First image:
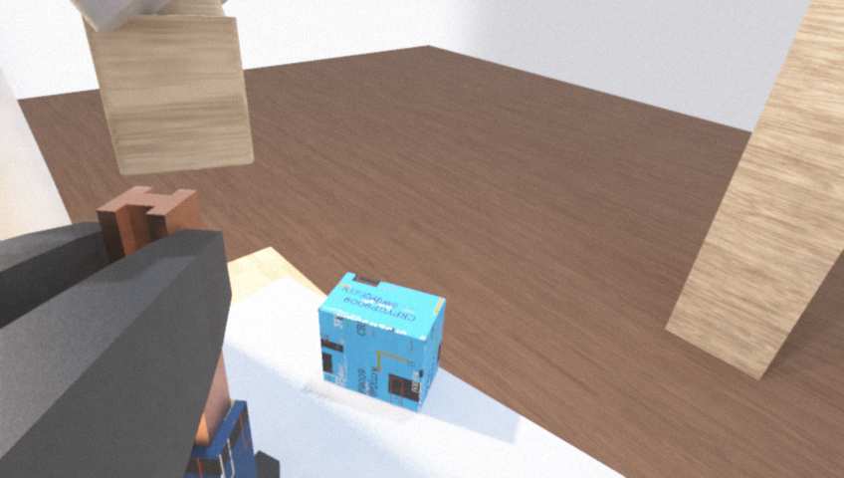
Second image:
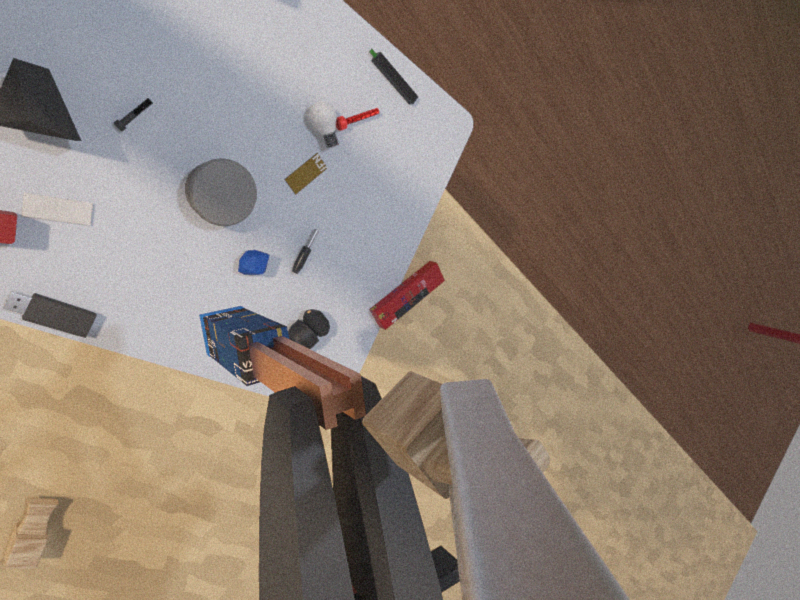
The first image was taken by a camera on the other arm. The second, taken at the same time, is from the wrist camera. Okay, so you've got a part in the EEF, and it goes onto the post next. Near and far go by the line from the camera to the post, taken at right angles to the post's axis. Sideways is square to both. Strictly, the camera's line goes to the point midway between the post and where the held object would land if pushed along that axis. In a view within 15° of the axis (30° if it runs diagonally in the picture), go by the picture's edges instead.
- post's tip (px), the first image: [149, 199]
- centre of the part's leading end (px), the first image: [188, 154]
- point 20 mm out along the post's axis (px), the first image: [127, 96]
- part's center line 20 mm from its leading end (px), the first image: [165, 31]
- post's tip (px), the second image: [343, 401]
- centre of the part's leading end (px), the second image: [404, 418]
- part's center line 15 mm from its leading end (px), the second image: [435, 435]
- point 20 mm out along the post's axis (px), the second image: [380, 423]
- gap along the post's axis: 11.6 mm
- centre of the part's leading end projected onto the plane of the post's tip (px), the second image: [382, 406]
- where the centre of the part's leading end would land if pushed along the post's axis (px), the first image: [197, 215]

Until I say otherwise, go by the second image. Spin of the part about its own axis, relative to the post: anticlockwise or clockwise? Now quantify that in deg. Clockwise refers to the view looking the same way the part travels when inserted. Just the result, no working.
anticlockwise, 29.4°

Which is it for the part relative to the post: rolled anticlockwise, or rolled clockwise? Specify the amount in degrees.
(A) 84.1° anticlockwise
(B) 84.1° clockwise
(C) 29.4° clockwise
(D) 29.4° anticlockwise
D

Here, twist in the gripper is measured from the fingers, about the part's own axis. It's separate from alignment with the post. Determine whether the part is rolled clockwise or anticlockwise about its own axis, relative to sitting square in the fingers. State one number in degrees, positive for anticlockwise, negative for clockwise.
29.4

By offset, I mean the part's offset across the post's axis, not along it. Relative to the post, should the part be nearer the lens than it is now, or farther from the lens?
Nearer

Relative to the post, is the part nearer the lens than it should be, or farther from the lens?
Farther

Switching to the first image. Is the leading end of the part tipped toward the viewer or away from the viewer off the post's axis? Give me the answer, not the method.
toward

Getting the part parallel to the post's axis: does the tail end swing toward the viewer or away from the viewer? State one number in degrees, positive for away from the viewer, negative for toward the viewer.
-2.3
